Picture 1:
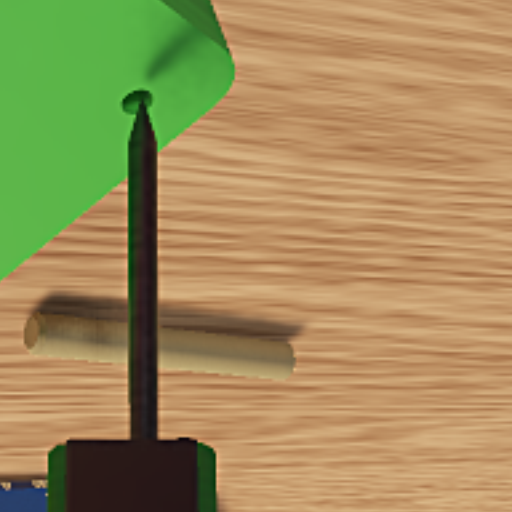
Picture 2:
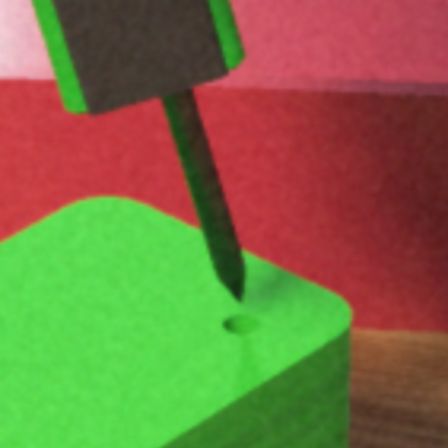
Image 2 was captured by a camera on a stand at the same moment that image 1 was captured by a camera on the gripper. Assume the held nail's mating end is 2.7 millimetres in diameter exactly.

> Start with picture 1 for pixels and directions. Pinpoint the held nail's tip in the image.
(142, 100)

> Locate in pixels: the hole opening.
(137, 102)

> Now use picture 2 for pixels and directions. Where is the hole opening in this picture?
(241, 324)

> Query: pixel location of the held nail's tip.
(240, 301)

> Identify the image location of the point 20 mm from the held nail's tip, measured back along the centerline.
(191, 142)

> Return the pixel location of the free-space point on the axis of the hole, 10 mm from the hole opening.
(242, 221)

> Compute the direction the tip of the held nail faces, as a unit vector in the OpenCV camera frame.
[0.21, 0.67, 0.71]

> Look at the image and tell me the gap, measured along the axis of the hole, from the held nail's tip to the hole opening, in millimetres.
1.3 mm

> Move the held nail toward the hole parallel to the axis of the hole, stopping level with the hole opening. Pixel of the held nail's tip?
(240, 314)

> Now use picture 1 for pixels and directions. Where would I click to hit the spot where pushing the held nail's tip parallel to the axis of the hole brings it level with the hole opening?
(138, 89)

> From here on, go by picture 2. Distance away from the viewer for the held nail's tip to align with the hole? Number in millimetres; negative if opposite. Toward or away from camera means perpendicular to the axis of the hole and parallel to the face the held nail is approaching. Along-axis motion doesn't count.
-1.5

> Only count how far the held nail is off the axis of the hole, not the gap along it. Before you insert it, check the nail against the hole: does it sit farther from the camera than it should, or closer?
Farther

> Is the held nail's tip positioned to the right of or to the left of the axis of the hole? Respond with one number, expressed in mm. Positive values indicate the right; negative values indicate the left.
-0.1

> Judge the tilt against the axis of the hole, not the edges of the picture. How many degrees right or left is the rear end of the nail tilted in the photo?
11.5° left.

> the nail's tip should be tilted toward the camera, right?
yes
